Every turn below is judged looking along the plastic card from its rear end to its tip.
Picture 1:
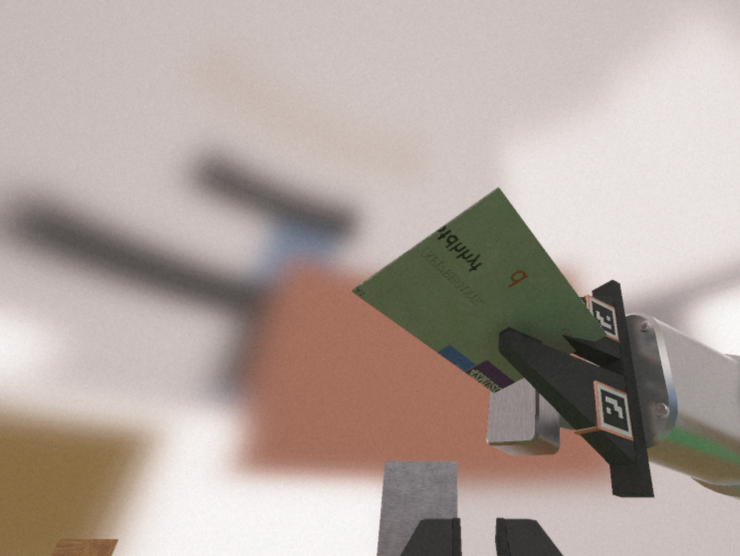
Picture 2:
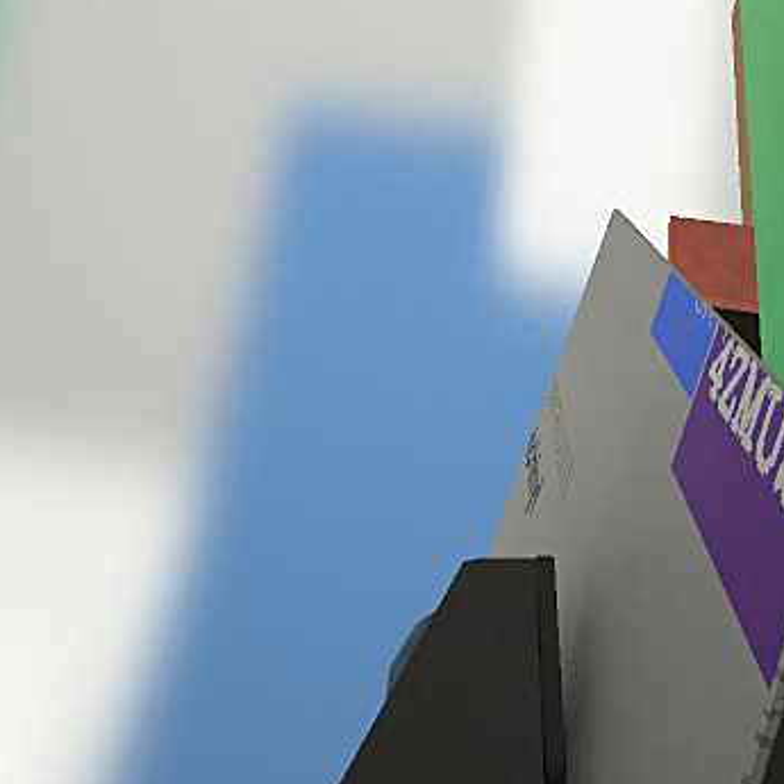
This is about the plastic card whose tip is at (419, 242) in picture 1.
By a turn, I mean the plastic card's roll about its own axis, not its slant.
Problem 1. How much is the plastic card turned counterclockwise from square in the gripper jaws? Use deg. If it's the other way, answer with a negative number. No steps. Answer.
-21
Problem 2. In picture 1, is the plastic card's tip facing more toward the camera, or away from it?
Toward
